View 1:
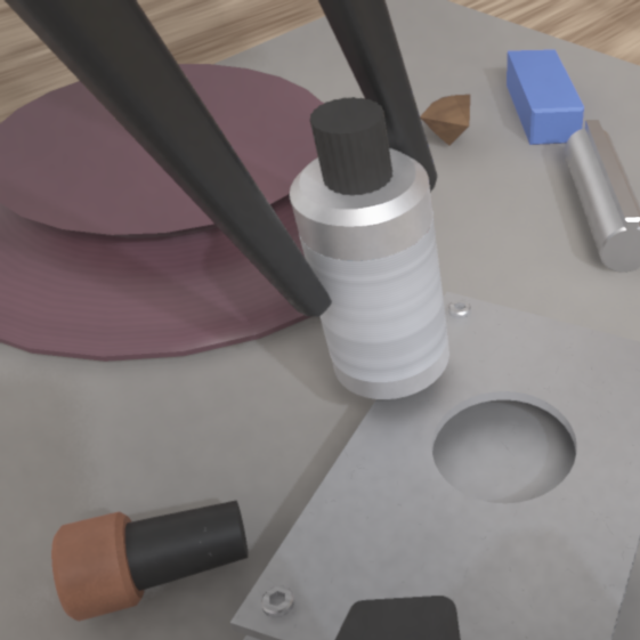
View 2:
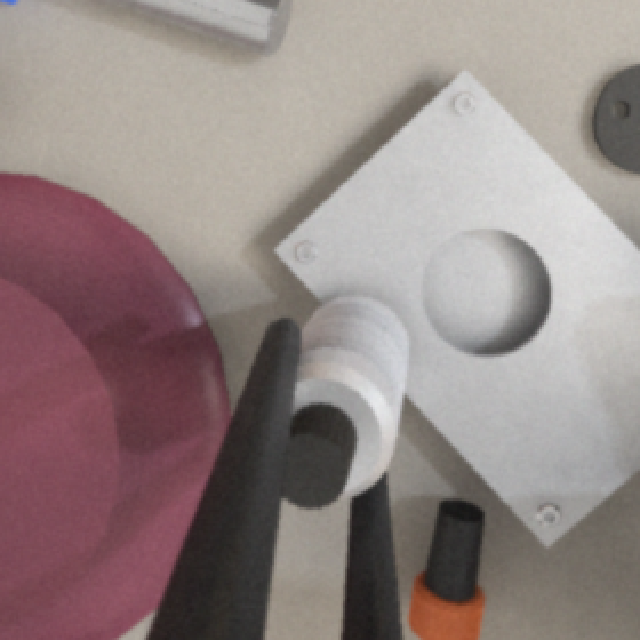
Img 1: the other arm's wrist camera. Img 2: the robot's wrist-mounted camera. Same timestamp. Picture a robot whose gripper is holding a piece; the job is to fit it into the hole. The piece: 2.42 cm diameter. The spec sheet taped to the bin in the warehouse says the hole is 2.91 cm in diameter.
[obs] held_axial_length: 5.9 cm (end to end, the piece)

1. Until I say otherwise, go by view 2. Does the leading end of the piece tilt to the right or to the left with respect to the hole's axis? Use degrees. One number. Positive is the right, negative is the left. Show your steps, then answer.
Leading end at (356, 345)
50 mm back along its center line: (319, 444)
If it were straight, that would be at (324, 424)
The difference has a component of 5.3 px to the left
At about 6.07 px/mm, that's 5.3 / 6.07 = 0.9 mm
Its tail end leans asin(0.9 / 50) = 1° that way, so its leading end points to the right
So: 1

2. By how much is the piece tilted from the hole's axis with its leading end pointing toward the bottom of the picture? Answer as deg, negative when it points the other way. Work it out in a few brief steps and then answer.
Leading end at (356, 345)
50 mm back along its center line: (319, 444)
If it were straight, that would be at (324, 424)
The difference has a component of 20.4 px toward the bottom of the picture
At about 6.08 px/mm, that's 20.4 / 6.08 = 3.4 mm
Its tail end leans asin(3.4 / 50) = 4° that way, so its leading end points toward the top of the picture
So: -4

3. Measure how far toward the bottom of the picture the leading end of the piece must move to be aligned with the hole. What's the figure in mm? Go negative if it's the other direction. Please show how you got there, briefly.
Leading end at (356, 345), hole at (485, 293)
Gap along the axis ≈ 2.0 mm
Pushed straight in, it lands at (357, 343)
Its miss has a component of 53.5 px toward the bottom of the picture
Scale that way ≈ 4.4 px/mm
Offset = 53.5 / 4.4 = 12.2 mm
So: -12.2

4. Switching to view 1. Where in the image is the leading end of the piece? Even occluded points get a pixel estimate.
(393, 363)

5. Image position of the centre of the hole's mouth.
(505, 443)

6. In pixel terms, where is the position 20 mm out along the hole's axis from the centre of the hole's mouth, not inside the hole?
(507, 374)

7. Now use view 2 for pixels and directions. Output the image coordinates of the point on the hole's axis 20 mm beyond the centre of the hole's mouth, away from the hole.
(491, 312)

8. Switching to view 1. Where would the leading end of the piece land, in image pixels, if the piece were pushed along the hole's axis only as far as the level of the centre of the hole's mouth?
(393, 370)
